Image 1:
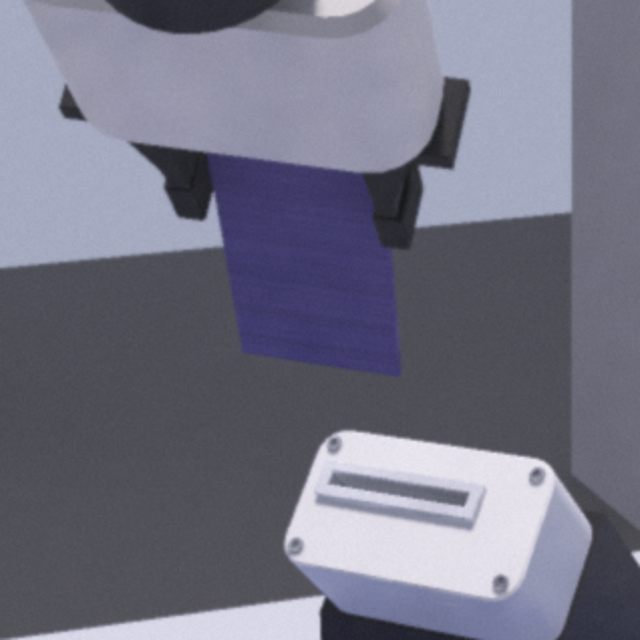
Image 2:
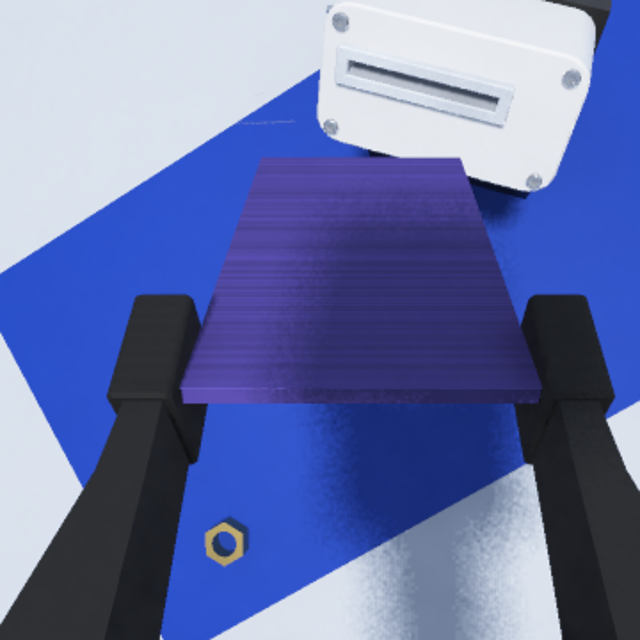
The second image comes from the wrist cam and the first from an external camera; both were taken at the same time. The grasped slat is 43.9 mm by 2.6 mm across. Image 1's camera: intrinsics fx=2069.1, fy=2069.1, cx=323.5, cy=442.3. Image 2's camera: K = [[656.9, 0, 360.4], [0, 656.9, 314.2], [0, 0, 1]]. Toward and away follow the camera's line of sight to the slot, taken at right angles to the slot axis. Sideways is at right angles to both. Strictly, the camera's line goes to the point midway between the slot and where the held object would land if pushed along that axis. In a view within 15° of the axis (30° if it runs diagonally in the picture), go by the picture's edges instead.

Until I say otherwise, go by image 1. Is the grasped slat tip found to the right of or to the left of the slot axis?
right
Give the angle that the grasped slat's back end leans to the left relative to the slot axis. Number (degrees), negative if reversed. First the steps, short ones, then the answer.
Leading end at (321, 361)
50 mm back along its center line: (305, 238)
If it were straight, that would be at (241, 264)
The difference has a component of 65.5 px to the right
At about 3.99 px/mm, that's 65.5 / 3.99 = 16.4 mm
Its back end leans asin(16.4 / 50) = 19° that way, so its leading end points to the left
Answer: -19
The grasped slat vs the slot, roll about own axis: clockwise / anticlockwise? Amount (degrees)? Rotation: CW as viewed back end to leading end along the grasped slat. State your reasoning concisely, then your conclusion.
Across its leading end, its midline runs from (243, 349) to (400, 373)
Matched to the slot, that would run from (247, 340) to (396, 383)
So it's rolled about 9° anticlockwise
Answer: anticlockwise, 9 deg
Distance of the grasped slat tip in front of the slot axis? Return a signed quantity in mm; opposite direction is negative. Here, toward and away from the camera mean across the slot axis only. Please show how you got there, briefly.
Image 1: leading end at (321, 361), slot at (396, 488)
Image 2: leading end at (360, 162), slot at (420, 86)
Let g be the gap along the axis, d the offset away from image 1's camera, and s the offset to the right in image 1
s ≈ 6.4 mm
In image 1 it looks 39.3 mm out along the axis: 0.57 g + 0.82 d - 0.01 s = 39.3
In image 2 it looks 20.2 mm out along the axis: 0.46 g - 0.29 d - 0.84 s = 20.2
Solving: g = 59.7 mm, d = 6.5 mm
Answer: -6.5
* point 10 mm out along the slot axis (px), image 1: (384, 473)
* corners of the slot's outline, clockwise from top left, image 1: (332, 470), (469, 492), (464, 506), (327, 483)
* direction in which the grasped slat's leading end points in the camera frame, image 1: [0.08, 0.59, 0.81]
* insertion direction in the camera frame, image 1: [0.40, 0.46, 0.80]
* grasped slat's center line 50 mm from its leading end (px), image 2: (360, 276)
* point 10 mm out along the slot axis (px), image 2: (412, 101)
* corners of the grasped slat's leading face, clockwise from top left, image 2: (261, 157), (460, 157), (459, 168), (262, 168)
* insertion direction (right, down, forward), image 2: [0.29, -0.67, 0.69]
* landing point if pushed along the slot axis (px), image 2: (422, 56)
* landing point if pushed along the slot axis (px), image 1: (402, 460)
